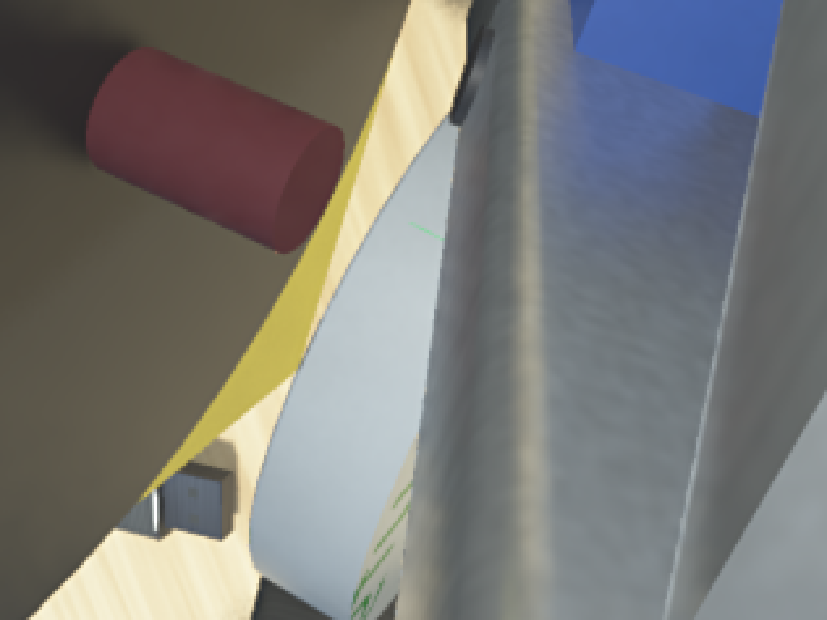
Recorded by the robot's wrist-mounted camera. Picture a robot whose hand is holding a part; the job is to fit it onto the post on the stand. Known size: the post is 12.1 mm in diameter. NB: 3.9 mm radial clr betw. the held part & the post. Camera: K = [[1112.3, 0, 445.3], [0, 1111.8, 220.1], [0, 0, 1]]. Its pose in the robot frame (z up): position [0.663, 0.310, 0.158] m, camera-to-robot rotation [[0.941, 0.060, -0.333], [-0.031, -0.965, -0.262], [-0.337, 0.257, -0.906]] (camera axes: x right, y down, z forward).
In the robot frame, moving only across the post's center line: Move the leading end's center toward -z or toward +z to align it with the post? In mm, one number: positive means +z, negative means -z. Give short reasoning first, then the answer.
Move toward the bottom of the picture ≈ -5.8 mm, along [-0.32, -0.85, 0.42]
Move away from the viewer ≈ -1.5 mm, along [-0.15, -0.40, -0.91]
z: -5.8 × 0.42 + -1.5 × -0.91 = -1.1 mm
Answer: -1.1

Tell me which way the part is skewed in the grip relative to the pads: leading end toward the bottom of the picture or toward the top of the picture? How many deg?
Unclear from this view: somewhere between 28 degrees up and 4 degrees down. I'd look again from closer, or from another side.

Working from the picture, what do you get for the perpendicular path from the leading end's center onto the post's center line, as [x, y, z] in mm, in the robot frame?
[2.0, 5.5, -1.1]

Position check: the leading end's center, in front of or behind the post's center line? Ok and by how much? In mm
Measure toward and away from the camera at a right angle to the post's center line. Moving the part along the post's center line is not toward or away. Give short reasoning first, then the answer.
Leading end at [413, 311], post at [310, 190]
Gap along the axis ≈ 12.4 mm
Pushed straight on, it lands at [287, 253]
Its miss has a component of 5.8 px away from the viewer
Scale that way ≈ 3.88 px/mm
Offset = 5.8 / 3.88 = 1.5 mm
Answer: Behind, 1.5 mm

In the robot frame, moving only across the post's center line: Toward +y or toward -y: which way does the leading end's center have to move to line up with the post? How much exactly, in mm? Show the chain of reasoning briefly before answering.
Move toward the bottom of the picture ≈ -5.8 mm, along [-0.32, -0.85, 0.42]
Move away from the viewer ≈ -1.5 mm, along [-0.15, -0.40, -0.91]
y: -5.8 × -0.85 + -1.5 × -0.4 = 5.5 mm
Answer: +y, 5.5 mm

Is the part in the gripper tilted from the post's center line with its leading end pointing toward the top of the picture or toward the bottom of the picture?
Up

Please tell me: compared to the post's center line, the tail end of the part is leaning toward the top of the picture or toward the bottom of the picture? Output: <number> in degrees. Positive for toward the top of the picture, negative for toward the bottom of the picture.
-3

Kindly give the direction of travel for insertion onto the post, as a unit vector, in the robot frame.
[-0.94, 0.35, 0.00]
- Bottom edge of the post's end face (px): [280, 253]
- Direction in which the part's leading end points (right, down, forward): [-0.87, -0.44, 0.22]
